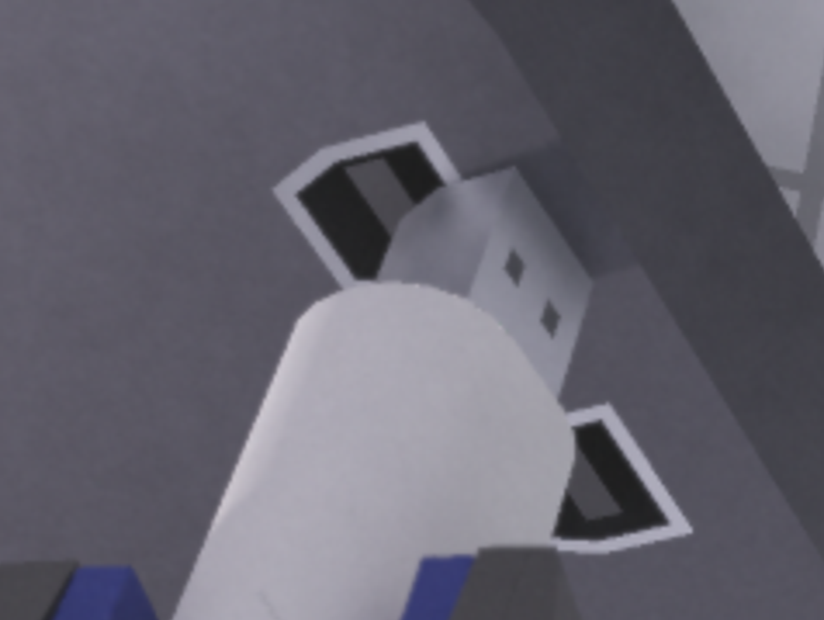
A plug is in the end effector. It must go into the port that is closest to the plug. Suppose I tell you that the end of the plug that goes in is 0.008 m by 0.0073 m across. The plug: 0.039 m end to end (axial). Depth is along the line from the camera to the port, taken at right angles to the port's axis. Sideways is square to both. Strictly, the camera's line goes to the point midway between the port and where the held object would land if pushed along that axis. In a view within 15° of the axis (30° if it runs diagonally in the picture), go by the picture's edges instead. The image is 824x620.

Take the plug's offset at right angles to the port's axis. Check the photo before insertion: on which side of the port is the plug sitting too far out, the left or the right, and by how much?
The right, 5 mm
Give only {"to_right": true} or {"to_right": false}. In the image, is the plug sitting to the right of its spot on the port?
{"to_right": true}
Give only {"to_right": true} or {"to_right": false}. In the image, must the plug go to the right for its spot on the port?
{"to_right": false}
